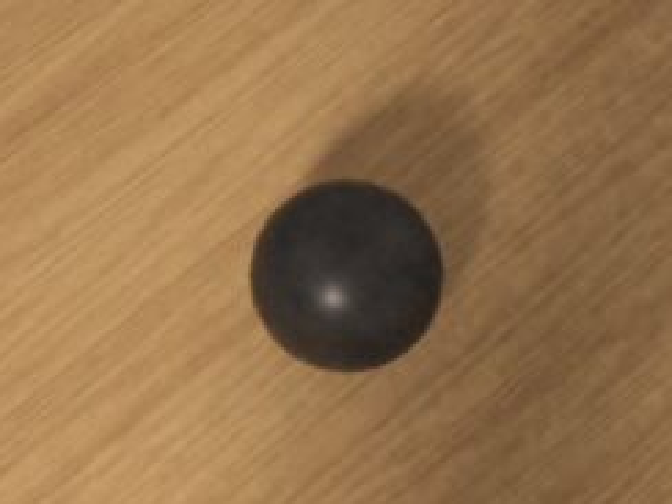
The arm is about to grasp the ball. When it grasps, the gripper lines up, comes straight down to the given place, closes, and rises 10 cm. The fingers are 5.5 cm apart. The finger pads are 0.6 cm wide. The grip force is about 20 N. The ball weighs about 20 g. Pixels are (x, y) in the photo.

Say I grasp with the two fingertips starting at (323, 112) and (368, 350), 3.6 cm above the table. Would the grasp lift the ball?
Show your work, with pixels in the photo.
Way in: clear.
The fingers overlap it by 0.5 cm from their tips.
They meet a corner or a slope.
That's too steep for friction to hold.
Answer: No
